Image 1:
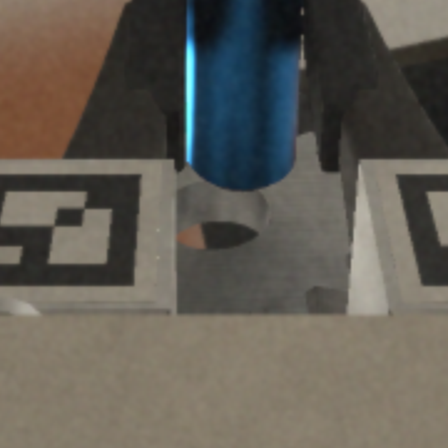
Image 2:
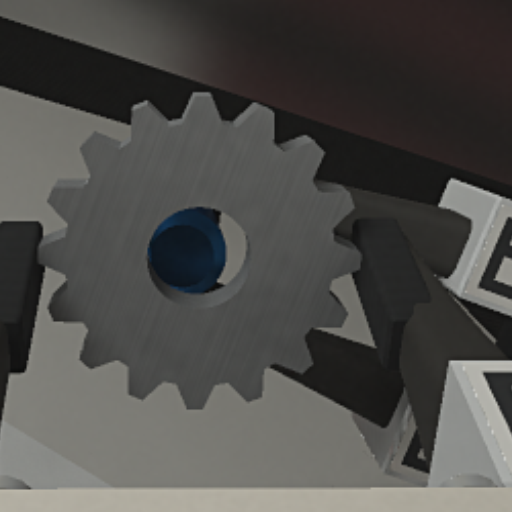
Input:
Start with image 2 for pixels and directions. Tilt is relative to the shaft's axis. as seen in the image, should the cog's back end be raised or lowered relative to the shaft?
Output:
it should be raised.
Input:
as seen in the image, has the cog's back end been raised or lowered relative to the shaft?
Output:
it's been lowered.
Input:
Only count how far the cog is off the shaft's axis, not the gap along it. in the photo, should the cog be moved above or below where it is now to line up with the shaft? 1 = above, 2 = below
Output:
2
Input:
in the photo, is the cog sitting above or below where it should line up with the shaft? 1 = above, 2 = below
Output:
1
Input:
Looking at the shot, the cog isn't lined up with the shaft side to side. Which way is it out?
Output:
Right
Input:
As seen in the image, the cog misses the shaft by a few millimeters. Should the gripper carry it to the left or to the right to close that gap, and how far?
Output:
To the left, 1.9 mm
